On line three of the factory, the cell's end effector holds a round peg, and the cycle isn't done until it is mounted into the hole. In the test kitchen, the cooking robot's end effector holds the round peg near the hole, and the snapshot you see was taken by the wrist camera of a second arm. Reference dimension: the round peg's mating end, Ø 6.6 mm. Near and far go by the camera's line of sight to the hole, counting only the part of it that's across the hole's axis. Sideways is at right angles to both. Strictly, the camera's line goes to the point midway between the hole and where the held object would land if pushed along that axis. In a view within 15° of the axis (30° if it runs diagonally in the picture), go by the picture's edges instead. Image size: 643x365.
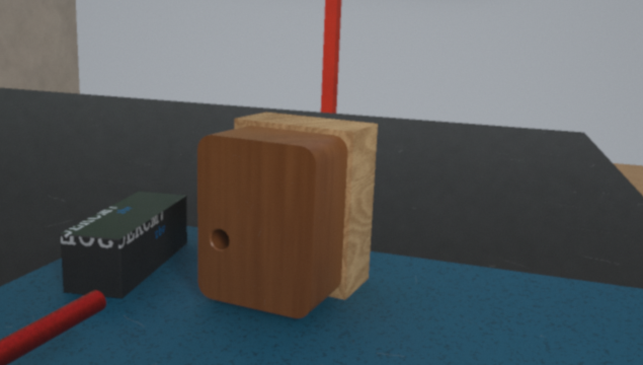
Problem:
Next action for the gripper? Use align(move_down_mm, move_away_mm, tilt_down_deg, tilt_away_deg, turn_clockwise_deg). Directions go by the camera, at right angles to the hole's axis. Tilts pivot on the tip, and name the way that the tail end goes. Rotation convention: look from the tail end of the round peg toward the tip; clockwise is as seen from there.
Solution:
align(-0.1, 0.3, -2, 0, 0)
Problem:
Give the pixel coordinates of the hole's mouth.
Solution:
(219, 239)
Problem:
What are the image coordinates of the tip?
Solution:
(97, 300)
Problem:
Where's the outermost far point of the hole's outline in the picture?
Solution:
(211, 243)
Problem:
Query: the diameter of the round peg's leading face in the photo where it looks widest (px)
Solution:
22
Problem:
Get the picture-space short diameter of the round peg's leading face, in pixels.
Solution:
16
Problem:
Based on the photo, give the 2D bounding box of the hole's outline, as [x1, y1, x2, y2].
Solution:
[210, 229, 228, 249]
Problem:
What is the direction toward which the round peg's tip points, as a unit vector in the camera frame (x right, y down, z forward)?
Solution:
[0.37, -0.23, 0.90]
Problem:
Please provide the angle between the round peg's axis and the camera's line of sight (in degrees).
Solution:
48
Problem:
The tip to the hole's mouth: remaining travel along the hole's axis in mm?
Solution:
67.7 mm
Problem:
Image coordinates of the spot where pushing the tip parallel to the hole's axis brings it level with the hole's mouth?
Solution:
(220, 239)
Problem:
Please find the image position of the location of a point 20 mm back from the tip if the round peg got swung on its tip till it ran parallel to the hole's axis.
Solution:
(45, 326)
